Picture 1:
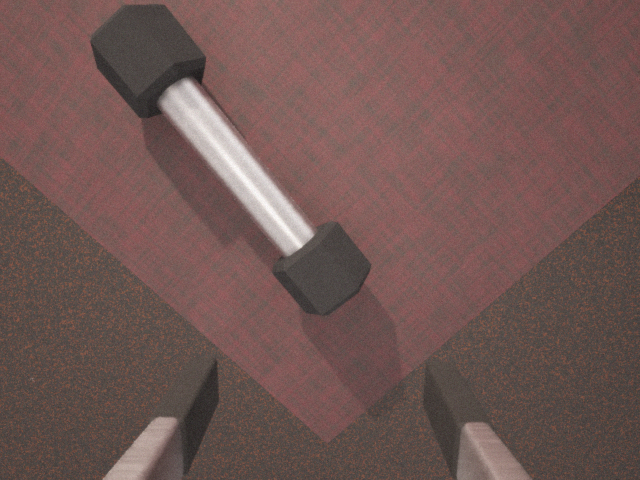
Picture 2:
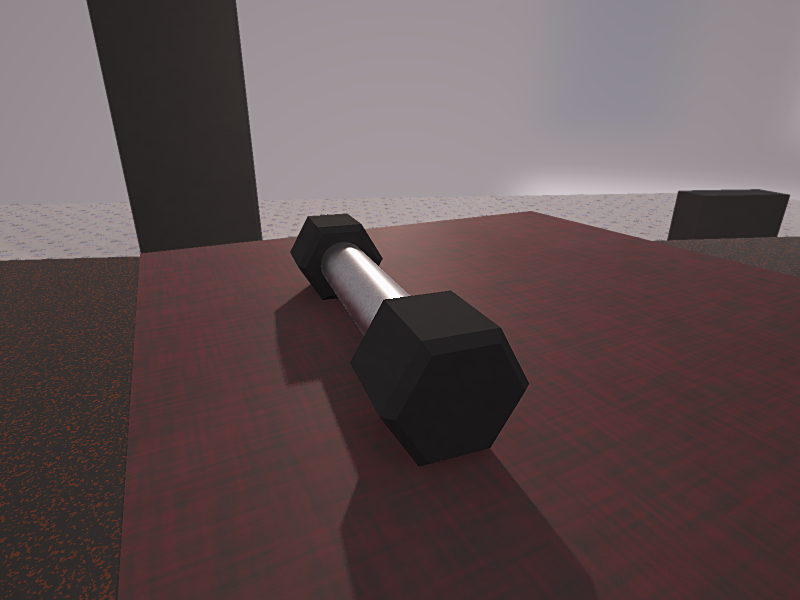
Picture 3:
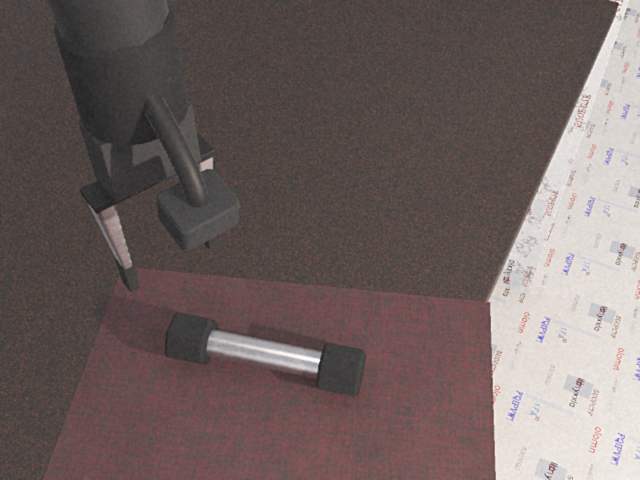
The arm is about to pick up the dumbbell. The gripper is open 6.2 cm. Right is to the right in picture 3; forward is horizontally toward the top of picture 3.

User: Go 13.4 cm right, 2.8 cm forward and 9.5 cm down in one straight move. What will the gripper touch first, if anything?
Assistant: Nothing
